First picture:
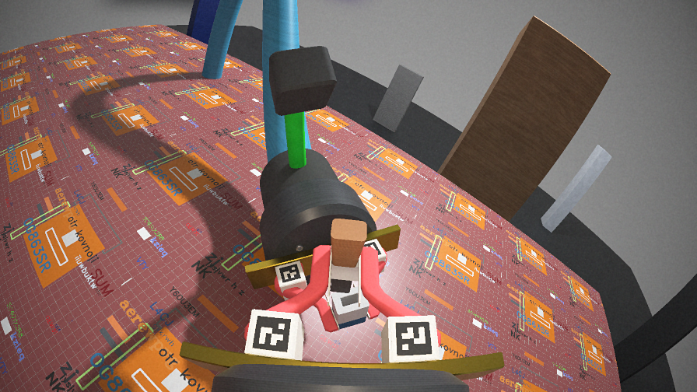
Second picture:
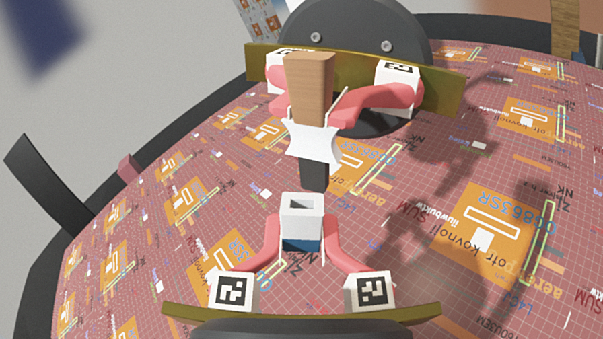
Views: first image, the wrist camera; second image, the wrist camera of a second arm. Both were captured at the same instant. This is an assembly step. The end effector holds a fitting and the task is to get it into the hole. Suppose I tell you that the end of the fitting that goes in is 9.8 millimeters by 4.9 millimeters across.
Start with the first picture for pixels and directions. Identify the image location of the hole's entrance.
(350, 299)
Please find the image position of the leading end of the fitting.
(340, 289)
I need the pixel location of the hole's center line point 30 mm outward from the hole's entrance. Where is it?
(352, 274)
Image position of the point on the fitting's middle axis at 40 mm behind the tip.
(346, 244)
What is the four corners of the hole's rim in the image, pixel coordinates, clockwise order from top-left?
(339, 298), (357, 293), (360, 301), (342, 306)
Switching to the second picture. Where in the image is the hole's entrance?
(302, 203)
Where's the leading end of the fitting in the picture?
(315, 188)
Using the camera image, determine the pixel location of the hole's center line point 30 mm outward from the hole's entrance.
(302, 143)
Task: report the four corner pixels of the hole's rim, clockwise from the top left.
(290, 198), (314, 199), (314, 208), (289, 207)
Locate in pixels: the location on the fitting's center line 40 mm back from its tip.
(310, 87)
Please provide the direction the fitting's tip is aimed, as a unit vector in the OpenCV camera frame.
[0.06, 0.78, 0.63]
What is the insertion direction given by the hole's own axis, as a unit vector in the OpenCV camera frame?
[-0.01, 0.78, 0.63]
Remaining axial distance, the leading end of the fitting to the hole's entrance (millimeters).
11.9 mm
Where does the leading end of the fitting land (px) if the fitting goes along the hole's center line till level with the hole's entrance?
(313, 208)
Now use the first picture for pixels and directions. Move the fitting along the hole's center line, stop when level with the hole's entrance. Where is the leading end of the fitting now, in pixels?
(340, 297)
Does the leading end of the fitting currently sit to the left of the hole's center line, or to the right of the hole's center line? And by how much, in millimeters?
left, 5.6 mm
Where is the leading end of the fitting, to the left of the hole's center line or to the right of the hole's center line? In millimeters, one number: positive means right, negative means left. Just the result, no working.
-5.6
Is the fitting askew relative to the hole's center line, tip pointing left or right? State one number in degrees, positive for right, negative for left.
-3.7
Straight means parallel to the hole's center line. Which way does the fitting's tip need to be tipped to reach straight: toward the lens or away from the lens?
Away from the lens, by 1.7°.
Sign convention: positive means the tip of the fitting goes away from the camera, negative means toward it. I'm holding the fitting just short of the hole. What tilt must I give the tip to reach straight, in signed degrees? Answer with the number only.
1.7
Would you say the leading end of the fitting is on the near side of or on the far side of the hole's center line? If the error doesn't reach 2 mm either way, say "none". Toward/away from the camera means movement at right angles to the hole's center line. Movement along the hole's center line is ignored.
none
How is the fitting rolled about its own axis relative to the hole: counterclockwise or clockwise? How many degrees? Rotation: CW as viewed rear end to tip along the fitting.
clockwise, 21.2 deg
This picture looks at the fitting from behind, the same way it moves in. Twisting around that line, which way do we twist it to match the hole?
Counterclockwise.
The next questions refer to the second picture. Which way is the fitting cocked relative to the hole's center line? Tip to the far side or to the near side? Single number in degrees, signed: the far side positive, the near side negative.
0.3
